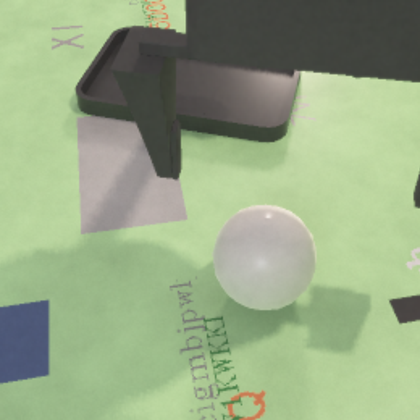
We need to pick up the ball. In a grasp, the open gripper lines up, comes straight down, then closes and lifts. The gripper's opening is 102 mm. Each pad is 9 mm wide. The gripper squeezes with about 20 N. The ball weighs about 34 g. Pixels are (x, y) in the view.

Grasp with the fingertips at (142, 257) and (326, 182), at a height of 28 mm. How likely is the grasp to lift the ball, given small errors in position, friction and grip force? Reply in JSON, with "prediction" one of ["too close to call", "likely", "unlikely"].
{"prediction": "unlikely"}
